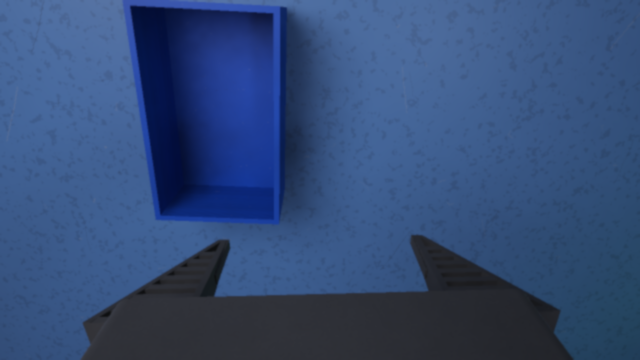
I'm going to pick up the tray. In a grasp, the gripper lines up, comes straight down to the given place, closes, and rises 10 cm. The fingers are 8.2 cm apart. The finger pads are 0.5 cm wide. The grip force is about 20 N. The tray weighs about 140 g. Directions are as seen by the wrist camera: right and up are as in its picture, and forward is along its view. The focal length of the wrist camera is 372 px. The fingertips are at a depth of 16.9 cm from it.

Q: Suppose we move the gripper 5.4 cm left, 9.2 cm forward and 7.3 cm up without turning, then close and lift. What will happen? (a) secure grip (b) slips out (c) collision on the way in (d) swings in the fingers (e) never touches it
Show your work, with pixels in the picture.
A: Open fingertips: [184, 116] and [301, 113]
Their height above the table: 5.3 cm
Way in: clear.
The fingers overlap it by 0.7 cm from their tips.
Width at the pads: 0.3 cm
Once gripped, the pads press on it head-on.
Weight: about 140 g
Center of mass: [222, 112], 4.6 cm horizontally from the middle of where it's gripped
The pads can hold that.
Answer: a

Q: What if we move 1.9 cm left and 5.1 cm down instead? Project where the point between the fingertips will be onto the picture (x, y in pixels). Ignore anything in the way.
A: [277, 354]

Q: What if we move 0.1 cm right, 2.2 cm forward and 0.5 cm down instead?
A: [322, 243]
